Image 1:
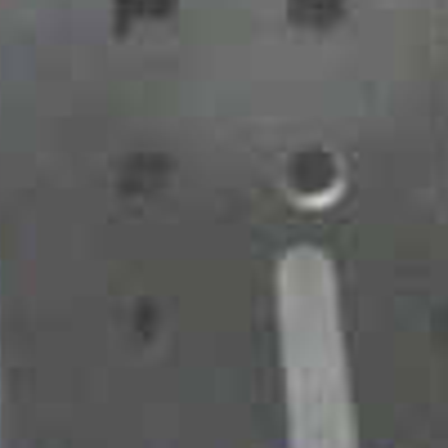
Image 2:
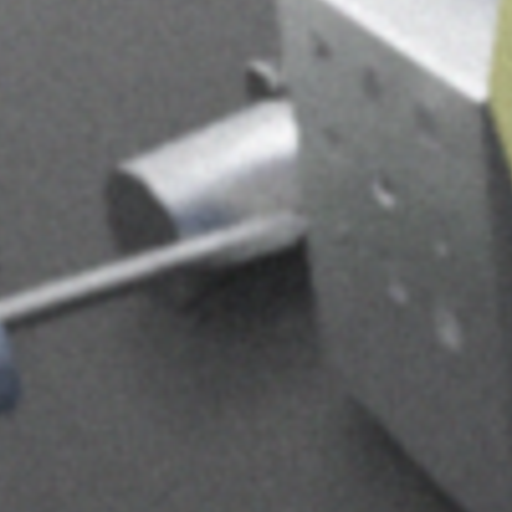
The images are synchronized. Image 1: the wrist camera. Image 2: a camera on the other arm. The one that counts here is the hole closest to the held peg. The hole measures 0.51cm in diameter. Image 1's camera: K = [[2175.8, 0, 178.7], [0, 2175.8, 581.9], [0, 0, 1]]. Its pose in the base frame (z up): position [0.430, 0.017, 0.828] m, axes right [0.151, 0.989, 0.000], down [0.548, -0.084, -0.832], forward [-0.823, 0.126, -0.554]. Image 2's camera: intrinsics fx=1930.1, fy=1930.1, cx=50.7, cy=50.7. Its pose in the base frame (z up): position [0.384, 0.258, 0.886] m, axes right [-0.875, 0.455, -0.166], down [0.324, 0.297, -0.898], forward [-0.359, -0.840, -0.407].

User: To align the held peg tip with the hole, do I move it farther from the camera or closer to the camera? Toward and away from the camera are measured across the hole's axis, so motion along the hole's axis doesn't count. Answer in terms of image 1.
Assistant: closer
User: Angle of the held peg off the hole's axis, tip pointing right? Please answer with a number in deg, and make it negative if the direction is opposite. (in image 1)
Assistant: 1.2
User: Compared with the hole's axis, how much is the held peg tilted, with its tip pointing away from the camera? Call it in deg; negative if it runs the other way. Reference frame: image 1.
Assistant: 0.7
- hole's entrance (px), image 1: (312,174)
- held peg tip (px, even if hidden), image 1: (302,258)
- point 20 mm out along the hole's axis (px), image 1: (330,272)
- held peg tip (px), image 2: (305,221)
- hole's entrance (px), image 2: (383,184)
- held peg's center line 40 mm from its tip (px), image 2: (39,306)
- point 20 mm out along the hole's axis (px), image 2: (255,228)
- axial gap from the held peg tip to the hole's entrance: 11.7 mm
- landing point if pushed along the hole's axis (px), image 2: (379,196)
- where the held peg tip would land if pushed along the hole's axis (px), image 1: (293,202)
